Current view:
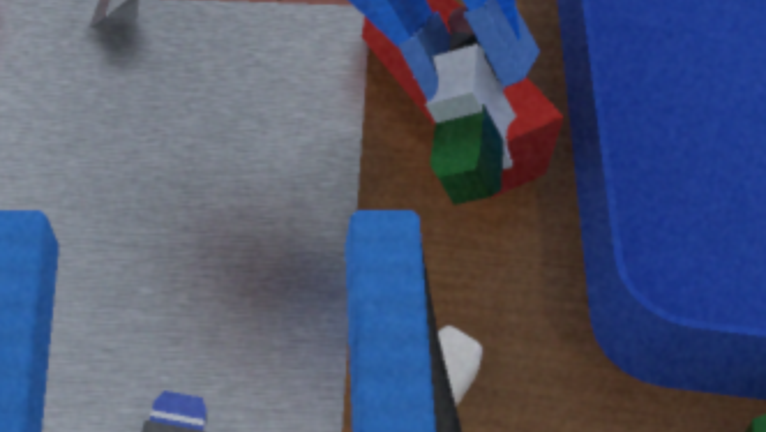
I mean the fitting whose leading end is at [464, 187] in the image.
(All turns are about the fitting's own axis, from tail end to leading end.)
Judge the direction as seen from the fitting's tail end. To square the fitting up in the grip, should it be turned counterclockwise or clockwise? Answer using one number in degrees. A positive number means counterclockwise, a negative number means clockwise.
-8
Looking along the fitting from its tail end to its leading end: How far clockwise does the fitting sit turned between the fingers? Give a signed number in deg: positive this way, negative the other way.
-8
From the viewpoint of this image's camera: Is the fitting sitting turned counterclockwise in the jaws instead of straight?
no
